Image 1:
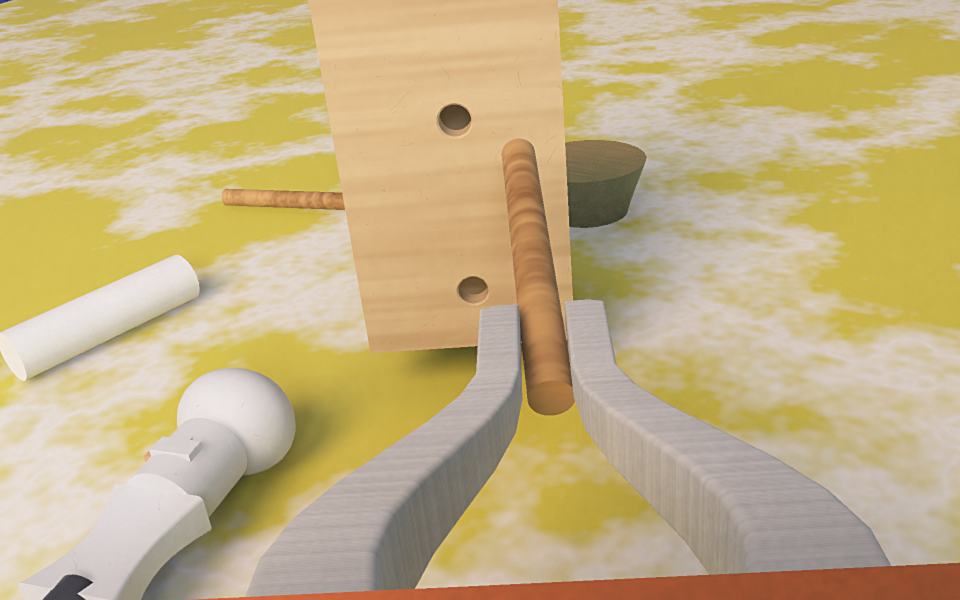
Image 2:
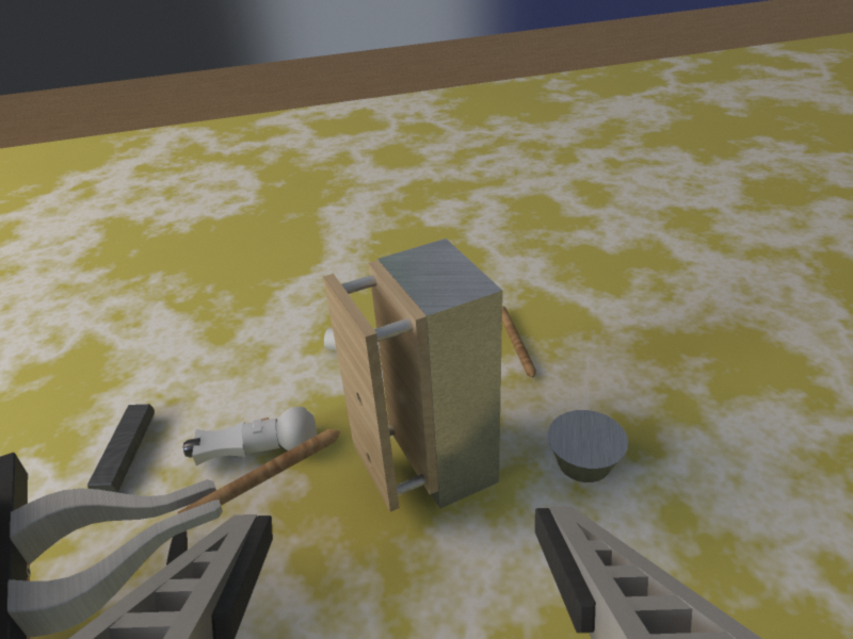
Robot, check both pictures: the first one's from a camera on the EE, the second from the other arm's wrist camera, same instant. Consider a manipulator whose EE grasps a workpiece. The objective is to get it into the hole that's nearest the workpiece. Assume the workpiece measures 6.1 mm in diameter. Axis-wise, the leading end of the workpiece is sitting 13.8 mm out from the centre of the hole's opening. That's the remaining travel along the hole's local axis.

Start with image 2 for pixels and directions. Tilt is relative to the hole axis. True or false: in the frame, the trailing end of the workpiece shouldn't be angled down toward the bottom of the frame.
True

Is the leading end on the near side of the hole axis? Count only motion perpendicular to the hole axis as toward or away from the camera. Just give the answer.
Yes

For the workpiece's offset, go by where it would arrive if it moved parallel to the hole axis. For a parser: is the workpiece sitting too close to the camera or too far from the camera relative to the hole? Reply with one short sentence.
It is too close to the camera.

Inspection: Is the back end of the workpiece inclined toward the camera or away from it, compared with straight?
The back end is inclined 5° away from the camera.

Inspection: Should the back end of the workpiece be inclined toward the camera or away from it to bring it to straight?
The back end should be inclined 5° toward the camera.

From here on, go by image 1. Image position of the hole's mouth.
(454,121)

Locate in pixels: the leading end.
(517,144)

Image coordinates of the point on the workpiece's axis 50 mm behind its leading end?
(539,309)

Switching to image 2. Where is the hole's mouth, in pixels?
(359,399)

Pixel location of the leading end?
(339,431)

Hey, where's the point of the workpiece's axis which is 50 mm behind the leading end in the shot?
(225,494)

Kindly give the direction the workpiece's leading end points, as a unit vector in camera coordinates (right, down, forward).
[0.85, -0.45, 0.26]

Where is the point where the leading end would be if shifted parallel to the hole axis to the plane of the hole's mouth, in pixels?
(370,419)

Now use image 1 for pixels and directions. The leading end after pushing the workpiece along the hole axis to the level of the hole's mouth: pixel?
(516,121)

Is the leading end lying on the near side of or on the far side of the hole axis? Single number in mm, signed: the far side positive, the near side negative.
-0.8

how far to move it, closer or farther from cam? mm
farther, 0.8 mm
